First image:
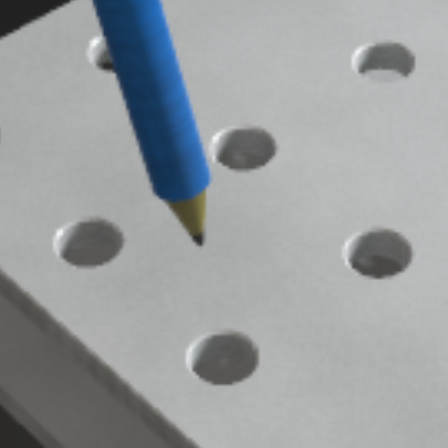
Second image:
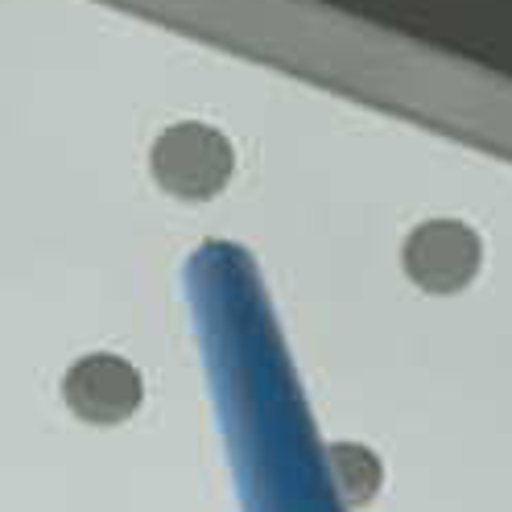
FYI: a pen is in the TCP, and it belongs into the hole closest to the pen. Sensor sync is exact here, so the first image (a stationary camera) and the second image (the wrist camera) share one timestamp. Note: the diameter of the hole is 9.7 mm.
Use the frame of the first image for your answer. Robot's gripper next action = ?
Tilt the pen's back end 10° right and 5° closer to the camera, pivoting on its leading end. Move the pen 2.3 mm right and 3.3 mm closer to the camera. Then slide it straight in.

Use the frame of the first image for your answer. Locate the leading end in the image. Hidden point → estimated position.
[200, 244]

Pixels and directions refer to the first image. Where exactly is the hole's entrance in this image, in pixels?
[222, 357]

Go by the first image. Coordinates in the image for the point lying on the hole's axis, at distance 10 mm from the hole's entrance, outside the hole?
[220, 311]

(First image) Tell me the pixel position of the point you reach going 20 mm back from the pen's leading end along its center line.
[166, 132]

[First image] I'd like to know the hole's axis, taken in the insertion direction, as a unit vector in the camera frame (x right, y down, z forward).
[-0.04, 0.65, 0.76]

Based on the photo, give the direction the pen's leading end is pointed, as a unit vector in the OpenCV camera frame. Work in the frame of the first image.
[0.15, 0.70, 0.70]

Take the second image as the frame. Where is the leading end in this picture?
[208, 238]

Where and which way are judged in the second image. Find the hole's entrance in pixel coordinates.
[193, 161]

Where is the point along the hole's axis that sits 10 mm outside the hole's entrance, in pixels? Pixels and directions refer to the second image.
[184, 189]

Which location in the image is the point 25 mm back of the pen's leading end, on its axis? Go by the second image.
[237, 330]

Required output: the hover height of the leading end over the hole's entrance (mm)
20.5

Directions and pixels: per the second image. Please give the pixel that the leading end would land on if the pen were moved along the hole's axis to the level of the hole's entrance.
[226, 175]

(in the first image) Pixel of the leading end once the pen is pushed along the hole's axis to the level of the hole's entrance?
[206, 341]
